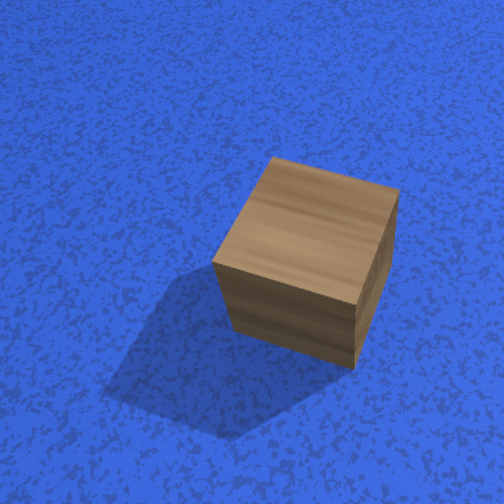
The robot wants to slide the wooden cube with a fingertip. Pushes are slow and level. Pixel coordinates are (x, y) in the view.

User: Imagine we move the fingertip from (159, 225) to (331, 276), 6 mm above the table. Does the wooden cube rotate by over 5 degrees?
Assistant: Yes.

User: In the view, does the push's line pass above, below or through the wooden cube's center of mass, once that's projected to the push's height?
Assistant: Above it

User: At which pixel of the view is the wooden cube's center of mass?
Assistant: (313, 263)

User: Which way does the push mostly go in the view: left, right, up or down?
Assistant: right
